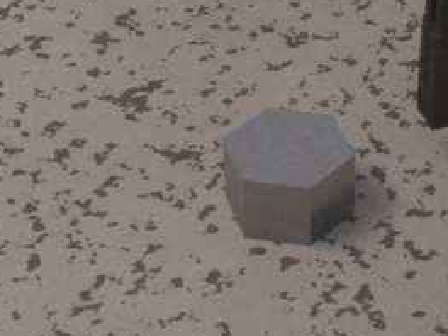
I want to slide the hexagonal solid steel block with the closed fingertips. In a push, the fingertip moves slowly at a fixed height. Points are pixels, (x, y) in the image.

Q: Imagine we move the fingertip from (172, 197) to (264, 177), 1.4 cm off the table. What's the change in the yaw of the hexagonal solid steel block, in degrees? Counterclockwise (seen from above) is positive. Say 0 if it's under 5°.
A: 0
